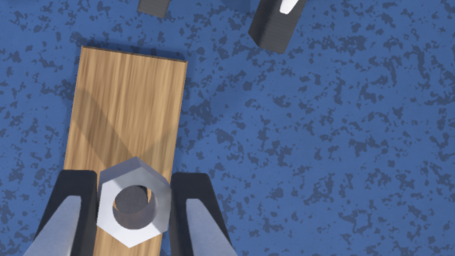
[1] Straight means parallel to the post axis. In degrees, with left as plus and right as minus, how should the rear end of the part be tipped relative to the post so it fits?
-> +8.5°
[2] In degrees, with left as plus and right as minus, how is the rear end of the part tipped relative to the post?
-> -8.5°
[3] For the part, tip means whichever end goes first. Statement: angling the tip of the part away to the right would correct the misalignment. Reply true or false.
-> true
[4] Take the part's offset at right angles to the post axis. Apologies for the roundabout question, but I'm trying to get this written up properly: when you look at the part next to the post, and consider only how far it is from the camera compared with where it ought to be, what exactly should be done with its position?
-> Move it farther from the camera
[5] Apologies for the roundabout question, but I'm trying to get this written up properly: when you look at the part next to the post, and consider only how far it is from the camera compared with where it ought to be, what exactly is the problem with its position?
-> It's too close to the camera
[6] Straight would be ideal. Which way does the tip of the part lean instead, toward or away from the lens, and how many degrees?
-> Toward the lens, 4.3°
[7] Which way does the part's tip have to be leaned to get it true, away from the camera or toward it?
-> Away
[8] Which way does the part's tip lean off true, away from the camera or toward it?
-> Toward
